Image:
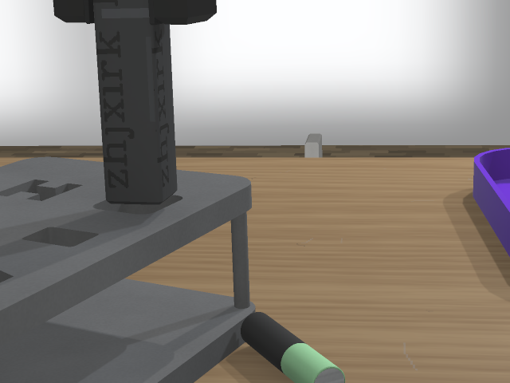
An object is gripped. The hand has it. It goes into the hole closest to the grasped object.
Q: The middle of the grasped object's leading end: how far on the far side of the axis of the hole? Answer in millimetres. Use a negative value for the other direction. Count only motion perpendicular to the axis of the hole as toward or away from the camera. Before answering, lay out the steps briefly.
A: Lower end at (142, 198), hole at (138, 202)
Gap along the axis ≈ 3.6 mm
Pushed straight in, it lands at (143, 210)
Its miss has a component of 9.1 px to the near side
Scale that way ≈ 0.97 px/mm
Offset = 9.1 / 0.97 = 9.4 mm
Answer: -9.4
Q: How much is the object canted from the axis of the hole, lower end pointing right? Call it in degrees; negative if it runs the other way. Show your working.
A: Lower end at (142, 198)
50 mm back along its center line: (132, 11)
If it were straight, that would be at (130, 12)
The difference has a component of 1.9 px right
At about 3.86 px/mm, that's 1.9 / 3.86 = 0.5 mm
Its top leans asin(0.5 / 50) = 1° that way, so its lower end points left
Answer: -1
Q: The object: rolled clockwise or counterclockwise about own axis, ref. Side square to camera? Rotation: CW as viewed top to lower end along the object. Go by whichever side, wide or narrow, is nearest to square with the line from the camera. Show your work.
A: Across its lower end, its midline runs from (117, 197) to (167, 198)
Square to the camera, that would run from (116, 199) to (168, 196)
So it's rolled about 19° clockwise
Answer: Clockwise
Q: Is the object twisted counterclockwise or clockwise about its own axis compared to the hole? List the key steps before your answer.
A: Across its lower end, its midline runs from (117, 197) to (167, 198)
Matched to the hole, that would run from (121, 195) to (164, 200)
So it's rolled about 16° counterclockwise
Answer: Counterclockwise
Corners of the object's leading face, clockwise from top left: (108, 203), (126, 191), (174, 192), (159, 204)
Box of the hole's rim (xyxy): [86, 189, 187, 215]
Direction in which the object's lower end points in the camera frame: [0.03, 0.97, 0.23]
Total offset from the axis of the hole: 9.4 mm
